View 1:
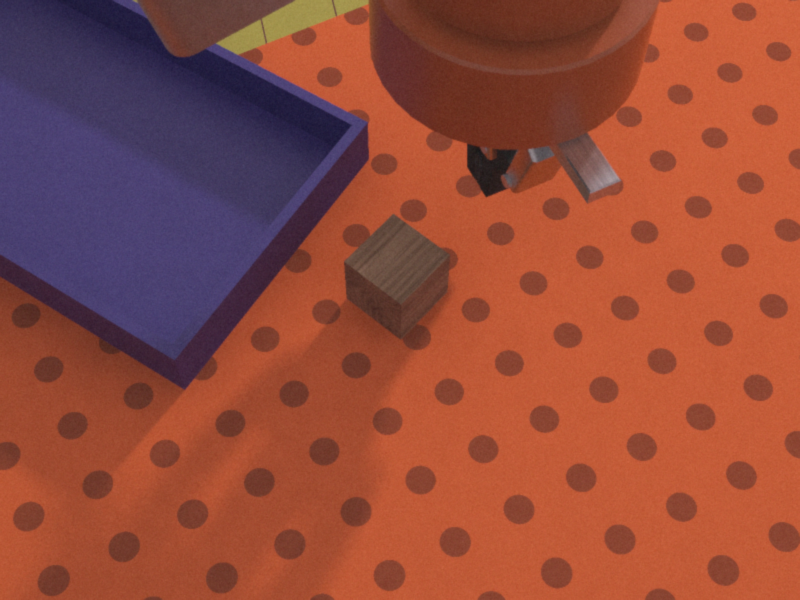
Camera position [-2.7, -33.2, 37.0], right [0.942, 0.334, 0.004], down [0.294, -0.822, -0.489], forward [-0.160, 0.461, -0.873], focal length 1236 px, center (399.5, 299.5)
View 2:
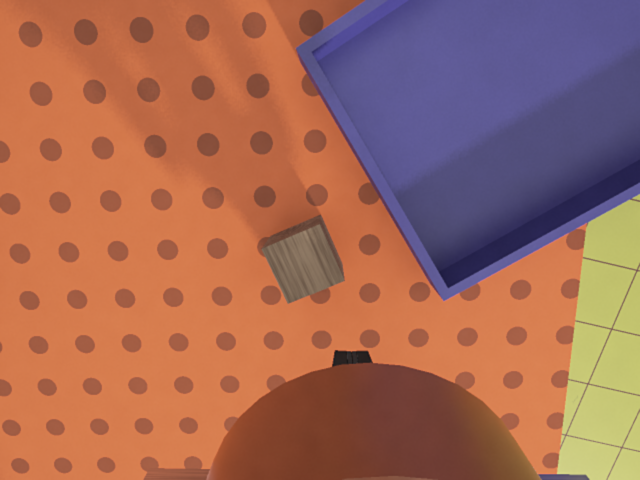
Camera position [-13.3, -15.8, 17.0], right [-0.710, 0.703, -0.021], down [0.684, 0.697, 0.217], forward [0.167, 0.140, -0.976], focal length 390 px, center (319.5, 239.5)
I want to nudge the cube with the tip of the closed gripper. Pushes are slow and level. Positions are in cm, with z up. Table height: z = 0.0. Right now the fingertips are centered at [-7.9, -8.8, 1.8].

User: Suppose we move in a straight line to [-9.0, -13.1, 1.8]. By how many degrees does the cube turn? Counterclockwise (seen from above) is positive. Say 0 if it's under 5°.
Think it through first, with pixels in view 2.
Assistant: The push goes from [351, 362] to [299, 277].
In view 2, it goes mostly up.
The center of mass is at [305, 256]. Projected to the push's height, it's at [304, 260].
The push's line passes left of the center of mass.
Pushing up, left of the center of mass, turns it clockwise.
Answer: -24

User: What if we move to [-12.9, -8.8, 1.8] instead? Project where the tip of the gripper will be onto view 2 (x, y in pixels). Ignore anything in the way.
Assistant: [440, 284]

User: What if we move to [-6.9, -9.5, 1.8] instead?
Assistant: [325, 367]

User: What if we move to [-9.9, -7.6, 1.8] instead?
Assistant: [406, 352]
